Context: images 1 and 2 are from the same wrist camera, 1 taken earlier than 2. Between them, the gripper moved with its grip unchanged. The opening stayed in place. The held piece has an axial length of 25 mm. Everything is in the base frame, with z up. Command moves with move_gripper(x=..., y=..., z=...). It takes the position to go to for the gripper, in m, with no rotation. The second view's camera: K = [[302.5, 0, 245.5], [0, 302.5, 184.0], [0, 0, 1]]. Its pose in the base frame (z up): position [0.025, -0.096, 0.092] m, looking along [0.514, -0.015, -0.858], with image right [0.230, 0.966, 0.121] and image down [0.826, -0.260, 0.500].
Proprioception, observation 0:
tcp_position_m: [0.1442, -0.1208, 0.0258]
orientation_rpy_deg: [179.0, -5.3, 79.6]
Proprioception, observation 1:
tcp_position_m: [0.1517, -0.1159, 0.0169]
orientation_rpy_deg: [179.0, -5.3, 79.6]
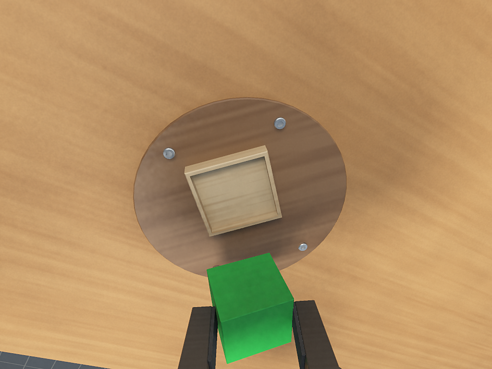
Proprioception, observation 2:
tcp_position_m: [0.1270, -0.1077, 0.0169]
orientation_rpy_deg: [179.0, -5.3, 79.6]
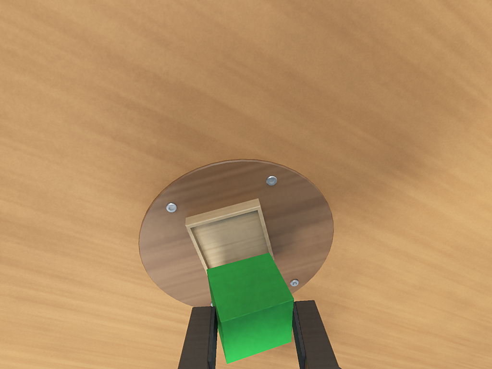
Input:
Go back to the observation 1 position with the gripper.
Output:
move_gripper(x=0.1517, y=-0.1159, z=0.0169)
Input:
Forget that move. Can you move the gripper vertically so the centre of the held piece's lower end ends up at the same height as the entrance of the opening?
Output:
move_gripper(x=0.1270, y=-0.1077, z=0.0024)
